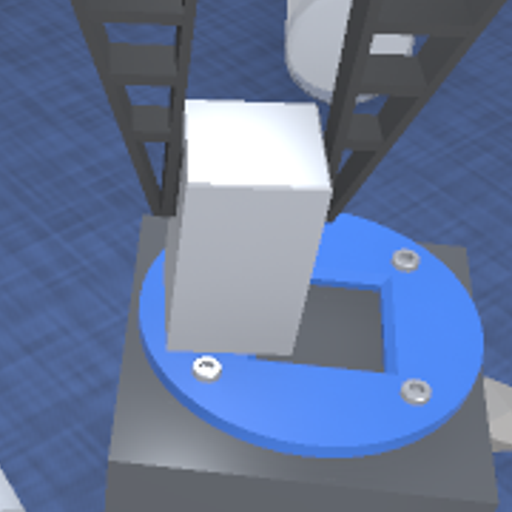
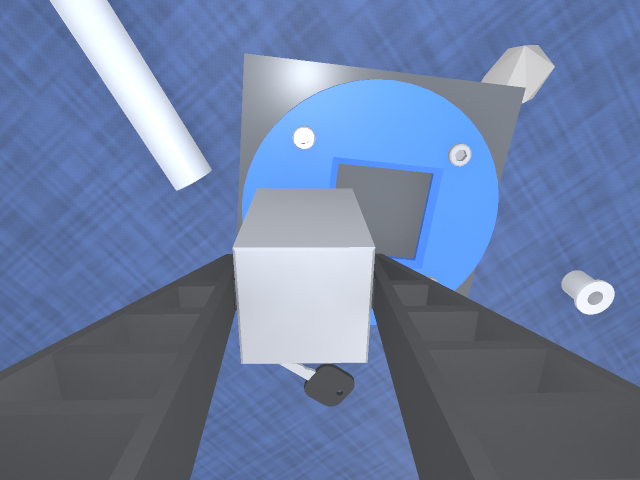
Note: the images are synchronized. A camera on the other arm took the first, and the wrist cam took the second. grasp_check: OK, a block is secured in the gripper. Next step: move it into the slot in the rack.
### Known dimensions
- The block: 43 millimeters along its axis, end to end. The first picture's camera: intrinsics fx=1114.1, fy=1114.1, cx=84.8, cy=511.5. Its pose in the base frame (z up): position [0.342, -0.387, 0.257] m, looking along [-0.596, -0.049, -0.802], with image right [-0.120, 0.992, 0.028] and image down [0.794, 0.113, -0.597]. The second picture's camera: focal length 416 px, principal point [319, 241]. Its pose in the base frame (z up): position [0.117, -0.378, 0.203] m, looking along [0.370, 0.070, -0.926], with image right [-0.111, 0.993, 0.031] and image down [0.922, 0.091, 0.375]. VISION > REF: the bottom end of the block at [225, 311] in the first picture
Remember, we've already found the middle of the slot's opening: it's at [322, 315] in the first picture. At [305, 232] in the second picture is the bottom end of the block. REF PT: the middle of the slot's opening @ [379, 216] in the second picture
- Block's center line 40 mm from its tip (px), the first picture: [252, 154]
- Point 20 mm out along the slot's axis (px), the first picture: [341, 244]
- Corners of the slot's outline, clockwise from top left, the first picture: [260, 267], [382, 279], [388, 367], [257, 353]
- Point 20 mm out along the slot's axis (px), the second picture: [392, 241]
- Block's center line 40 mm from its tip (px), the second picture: [304, 302]
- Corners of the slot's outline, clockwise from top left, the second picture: [339, 164], [435, 174], [416, 262], [327, 254]
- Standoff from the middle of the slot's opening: 3.6 mm
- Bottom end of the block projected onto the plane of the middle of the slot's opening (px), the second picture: [305, 227]
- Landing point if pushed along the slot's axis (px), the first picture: [223, 323]

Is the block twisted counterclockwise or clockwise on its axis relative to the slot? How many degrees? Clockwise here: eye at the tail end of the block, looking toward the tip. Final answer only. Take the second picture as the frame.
Counterclockwise, 5.7°

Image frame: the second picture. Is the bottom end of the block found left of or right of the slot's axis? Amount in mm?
Left, 22.4 mm

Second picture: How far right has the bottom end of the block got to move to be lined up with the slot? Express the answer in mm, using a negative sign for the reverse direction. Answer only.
22.4

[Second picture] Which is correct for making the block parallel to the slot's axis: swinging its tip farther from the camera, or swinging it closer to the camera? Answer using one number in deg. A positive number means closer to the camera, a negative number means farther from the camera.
-0.3
